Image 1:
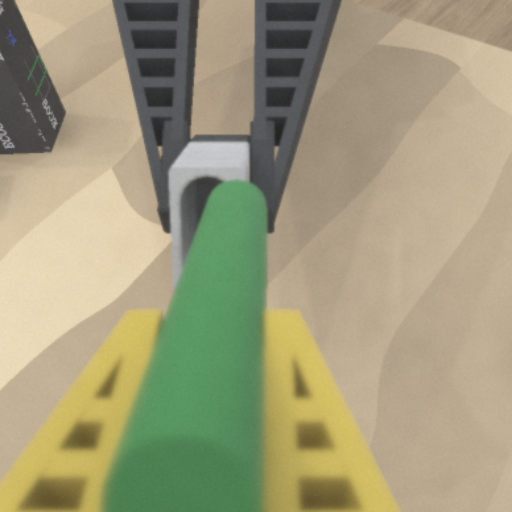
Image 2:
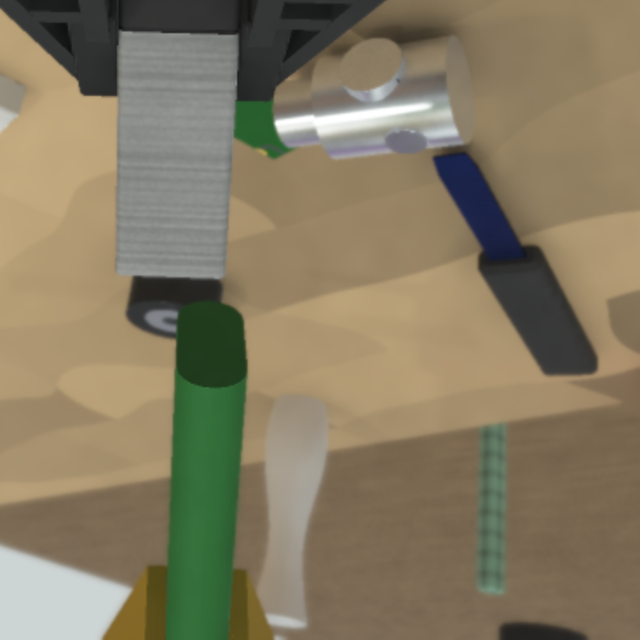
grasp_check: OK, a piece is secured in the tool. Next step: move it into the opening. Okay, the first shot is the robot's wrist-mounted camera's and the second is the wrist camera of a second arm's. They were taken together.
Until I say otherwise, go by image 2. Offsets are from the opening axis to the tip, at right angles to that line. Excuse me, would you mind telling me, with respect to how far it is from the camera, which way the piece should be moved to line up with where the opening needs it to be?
Farther from the camera
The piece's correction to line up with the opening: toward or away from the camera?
Away
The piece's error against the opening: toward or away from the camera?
Toward
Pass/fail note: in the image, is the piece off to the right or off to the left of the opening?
Off to the right
